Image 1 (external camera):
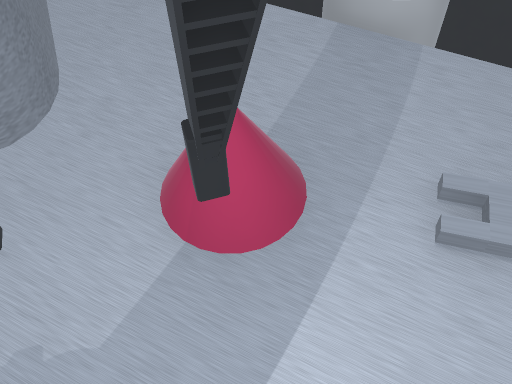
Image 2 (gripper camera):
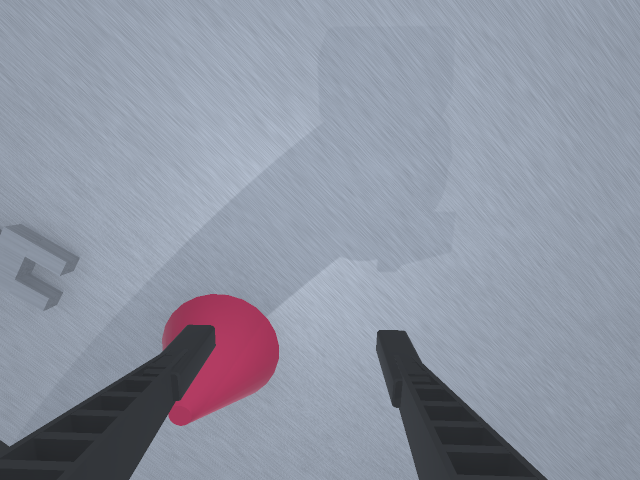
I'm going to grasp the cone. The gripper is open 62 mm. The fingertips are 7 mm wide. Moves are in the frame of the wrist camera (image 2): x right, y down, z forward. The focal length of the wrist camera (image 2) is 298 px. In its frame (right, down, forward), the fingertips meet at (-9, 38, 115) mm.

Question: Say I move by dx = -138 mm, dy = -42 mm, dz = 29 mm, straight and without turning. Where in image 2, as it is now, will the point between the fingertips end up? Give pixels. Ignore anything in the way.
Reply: (13, 232)

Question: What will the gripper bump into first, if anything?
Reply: Nothing
